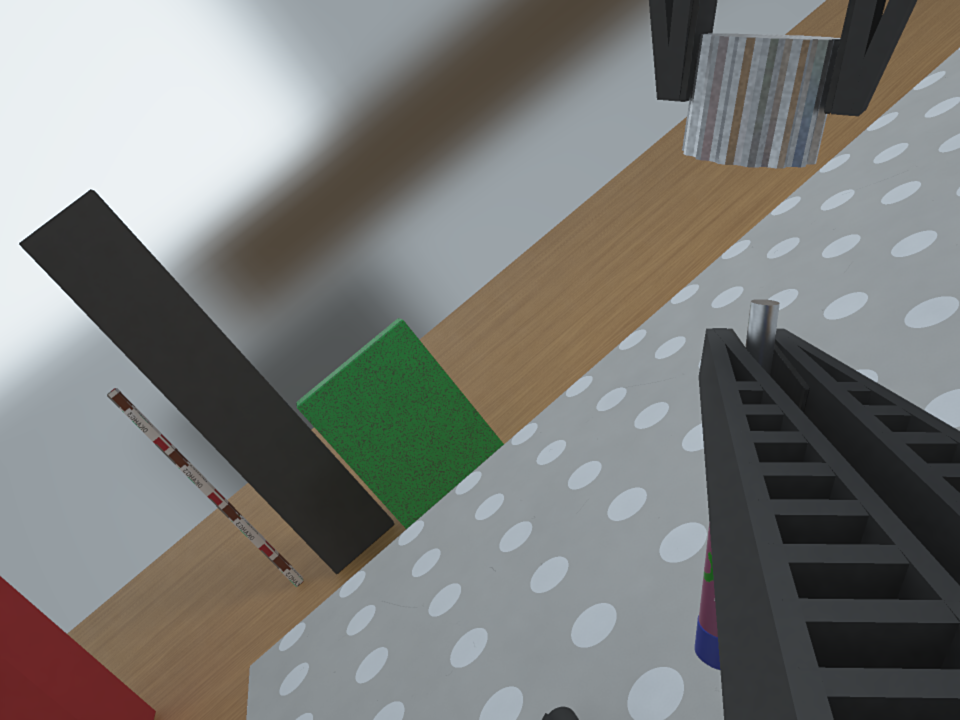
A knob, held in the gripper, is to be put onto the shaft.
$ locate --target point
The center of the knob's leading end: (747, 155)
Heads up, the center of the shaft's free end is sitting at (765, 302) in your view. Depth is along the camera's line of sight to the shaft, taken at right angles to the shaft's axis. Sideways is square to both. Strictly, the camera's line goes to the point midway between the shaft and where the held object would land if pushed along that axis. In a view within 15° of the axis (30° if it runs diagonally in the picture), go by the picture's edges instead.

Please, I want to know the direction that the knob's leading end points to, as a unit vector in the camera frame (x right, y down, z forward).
[-0.02, 0.89, 0.45]
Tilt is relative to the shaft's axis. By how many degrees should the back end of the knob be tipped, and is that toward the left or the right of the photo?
4°, toward the left.
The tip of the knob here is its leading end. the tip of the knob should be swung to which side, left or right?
right
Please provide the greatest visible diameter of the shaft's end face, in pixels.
29
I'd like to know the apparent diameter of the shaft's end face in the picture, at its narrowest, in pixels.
6
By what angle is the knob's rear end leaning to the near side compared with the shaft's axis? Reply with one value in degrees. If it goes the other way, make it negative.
+8
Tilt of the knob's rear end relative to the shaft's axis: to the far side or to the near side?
Near side
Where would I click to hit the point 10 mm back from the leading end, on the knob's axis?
(758, 96)
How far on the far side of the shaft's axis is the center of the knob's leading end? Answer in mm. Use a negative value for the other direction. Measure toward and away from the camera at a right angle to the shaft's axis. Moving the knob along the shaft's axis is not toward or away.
+3.3
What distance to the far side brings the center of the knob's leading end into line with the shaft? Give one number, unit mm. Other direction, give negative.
-3.3
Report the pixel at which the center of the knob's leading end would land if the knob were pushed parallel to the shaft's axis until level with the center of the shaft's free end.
(732, 296)
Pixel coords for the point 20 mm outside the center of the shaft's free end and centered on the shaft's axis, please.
(779, 191)
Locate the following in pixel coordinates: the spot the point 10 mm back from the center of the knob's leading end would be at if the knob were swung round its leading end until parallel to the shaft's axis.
(754, 96)
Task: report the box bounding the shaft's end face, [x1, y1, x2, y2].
[750, 299, 779, 305]
